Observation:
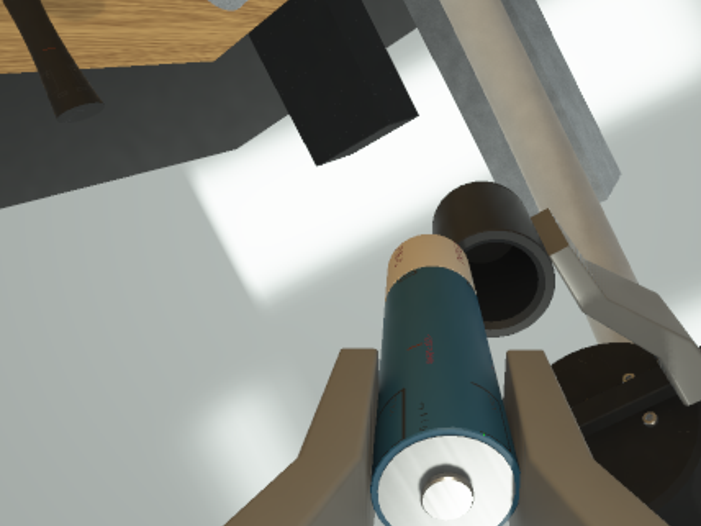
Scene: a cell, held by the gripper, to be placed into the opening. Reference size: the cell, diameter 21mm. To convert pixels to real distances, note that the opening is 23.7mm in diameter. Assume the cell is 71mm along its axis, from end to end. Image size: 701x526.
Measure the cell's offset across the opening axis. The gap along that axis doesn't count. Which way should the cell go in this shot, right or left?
It should go right.
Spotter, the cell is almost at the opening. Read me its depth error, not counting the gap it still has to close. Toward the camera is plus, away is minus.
+7.7 mm
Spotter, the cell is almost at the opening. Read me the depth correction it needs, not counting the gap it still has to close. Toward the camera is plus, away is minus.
-7.7 mm
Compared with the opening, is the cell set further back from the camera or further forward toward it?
Further forward
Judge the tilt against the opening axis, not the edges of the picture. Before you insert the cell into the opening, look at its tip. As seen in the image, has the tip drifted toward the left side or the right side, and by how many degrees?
The left side, 2 degrees
